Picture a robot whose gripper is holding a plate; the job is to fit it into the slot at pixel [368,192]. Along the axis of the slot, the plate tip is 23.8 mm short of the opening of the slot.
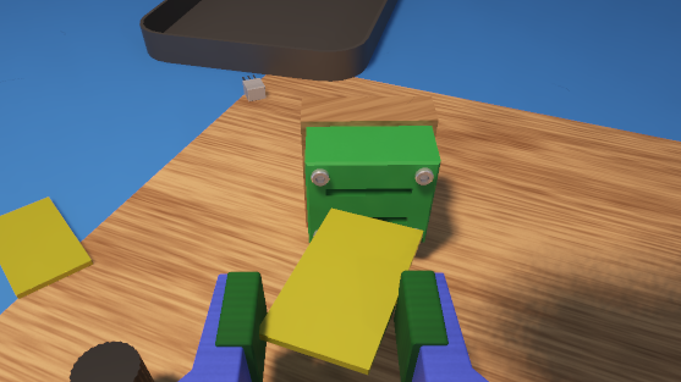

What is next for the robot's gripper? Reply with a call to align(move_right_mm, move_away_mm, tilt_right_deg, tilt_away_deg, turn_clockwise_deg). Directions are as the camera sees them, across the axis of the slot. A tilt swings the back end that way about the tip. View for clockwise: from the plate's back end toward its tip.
align(-1.5, 6.0, 21, 4, 0)

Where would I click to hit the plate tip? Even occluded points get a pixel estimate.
[376, 222]

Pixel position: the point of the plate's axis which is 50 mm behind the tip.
[320, 333]

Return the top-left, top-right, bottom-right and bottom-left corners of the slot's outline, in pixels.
[325, 189], [412, 188], [411, 195], [325, 195]

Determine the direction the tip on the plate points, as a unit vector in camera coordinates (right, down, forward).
[0.37, -0.70, 0.61]

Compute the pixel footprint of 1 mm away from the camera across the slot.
2.1

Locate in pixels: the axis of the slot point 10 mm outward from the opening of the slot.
[370, 209]

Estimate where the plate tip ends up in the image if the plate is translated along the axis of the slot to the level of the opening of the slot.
[371, 178]
